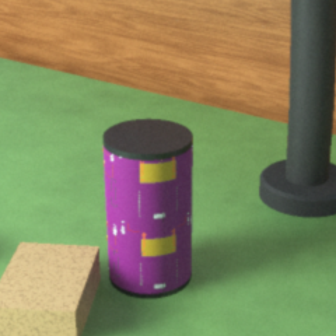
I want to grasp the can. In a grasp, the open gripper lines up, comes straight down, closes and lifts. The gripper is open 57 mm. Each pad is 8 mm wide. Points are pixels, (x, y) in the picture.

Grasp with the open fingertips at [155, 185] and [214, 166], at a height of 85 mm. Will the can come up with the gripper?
No
